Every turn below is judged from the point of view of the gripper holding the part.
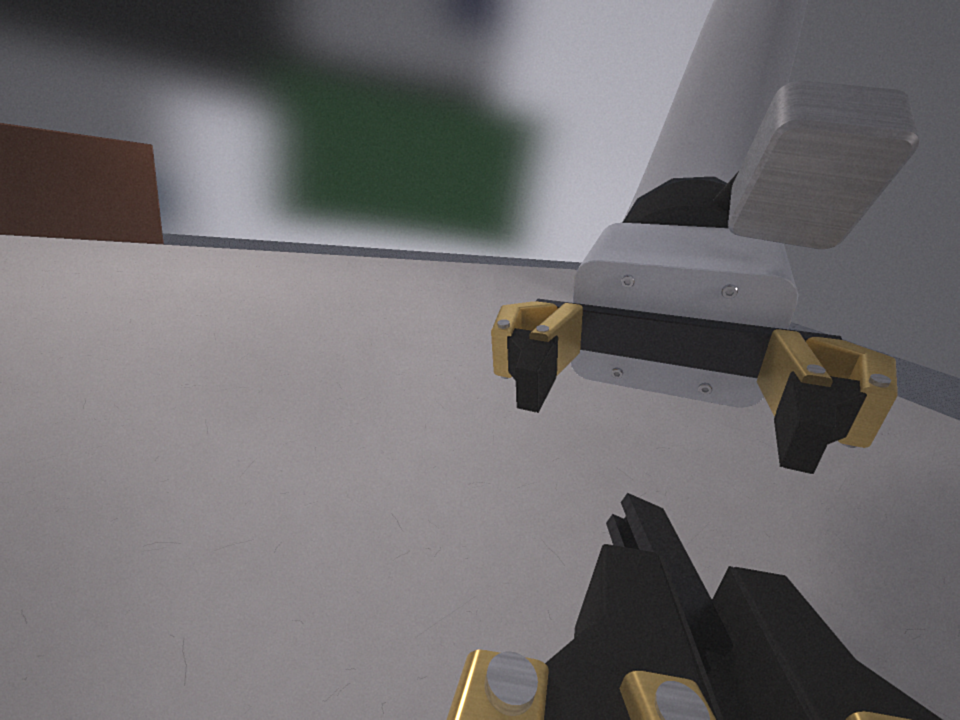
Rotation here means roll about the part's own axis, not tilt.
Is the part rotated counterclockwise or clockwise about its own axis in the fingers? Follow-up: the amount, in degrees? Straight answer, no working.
17 degrees clockwise
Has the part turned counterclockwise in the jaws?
no
